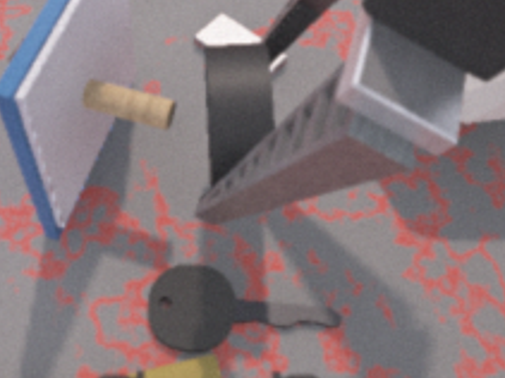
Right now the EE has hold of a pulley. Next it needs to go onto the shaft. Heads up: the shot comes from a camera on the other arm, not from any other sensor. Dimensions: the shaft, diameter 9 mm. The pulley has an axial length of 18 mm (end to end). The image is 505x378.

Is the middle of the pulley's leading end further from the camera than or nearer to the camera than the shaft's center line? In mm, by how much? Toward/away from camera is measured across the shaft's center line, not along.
Unclear from this view: probably between 8 mm nearer and 7 mm further. A closer look or another angle would help.
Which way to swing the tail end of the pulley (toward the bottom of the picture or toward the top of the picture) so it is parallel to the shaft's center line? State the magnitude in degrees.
18° down
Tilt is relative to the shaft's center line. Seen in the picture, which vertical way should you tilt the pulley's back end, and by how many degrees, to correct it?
Down, 18°
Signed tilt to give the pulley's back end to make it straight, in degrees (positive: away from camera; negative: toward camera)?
-9°
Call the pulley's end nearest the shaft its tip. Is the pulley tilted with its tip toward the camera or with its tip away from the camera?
It's tilted 9° with its tip toward the camera.
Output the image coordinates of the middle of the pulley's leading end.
(207, 128)
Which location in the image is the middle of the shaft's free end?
(170, 115)
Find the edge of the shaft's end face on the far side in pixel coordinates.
(173, 116)
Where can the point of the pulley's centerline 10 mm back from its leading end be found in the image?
(241, 127)
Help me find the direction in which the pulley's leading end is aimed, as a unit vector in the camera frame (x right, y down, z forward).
[-1.00, 0.05, 0.02]
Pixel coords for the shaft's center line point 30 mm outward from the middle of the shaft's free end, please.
(267, 141)
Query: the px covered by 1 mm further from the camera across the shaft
0.7
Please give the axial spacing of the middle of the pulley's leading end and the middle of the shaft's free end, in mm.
12
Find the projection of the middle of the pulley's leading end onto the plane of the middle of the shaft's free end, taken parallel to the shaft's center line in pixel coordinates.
(170, 118)
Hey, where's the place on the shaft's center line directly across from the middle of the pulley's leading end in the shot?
(207, 125)
